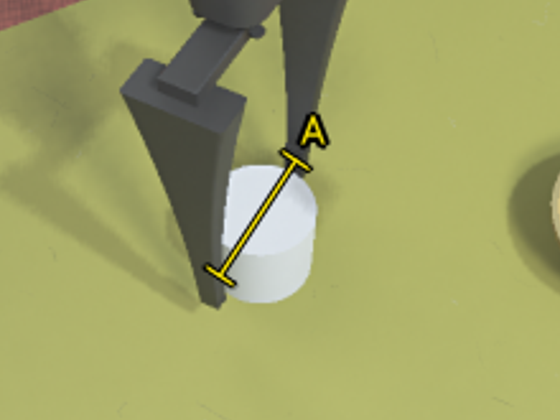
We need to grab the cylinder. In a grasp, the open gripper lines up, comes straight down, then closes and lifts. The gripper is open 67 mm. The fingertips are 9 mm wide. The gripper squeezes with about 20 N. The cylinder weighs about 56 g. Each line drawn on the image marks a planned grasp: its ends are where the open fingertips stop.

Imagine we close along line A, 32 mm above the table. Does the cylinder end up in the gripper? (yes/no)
yes
